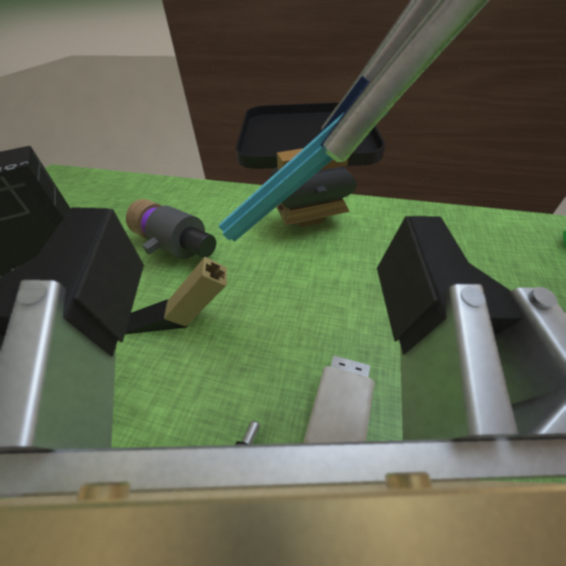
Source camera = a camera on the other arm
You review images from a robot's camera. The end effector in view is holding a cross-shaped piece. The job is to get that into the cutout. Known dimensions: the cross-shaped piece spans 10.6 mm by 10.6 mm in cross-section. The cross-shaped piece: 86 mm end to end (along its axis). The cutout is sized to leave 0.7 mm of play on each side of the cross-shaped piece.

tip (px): (227, 232)
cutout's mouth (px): (215, 271)
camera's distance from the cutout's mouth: 17.0 cm
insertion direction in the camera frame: [-0.65, 0.57, 0.50]
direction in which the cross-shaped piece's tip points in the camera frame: [-0.76, 0.54, 0.37]
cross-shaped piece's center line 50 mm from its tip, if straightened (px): (294, 152)
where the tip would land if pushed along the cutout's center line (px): (200, 264)
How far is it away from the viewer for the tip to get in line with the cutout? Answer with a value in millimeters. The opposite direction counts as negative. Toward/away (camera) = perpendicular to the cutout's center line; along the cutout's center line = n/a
+3.6
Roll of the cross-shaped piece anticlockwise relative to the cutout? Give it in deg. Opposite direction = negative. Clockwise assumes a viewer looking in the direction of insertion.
-11
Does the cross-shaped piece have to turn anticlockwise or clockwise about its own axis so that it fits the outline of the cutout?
anticlockwise
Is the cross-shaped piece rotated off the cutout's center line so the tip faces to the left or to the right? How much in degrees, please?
left, 8°
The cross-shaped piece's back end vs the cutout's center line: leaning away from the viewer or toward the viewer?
away
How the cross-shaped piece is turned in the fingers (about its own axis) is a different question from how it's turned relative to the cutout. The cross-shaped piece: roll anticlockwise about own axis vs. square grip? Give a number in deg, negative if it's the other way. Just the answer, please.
-3
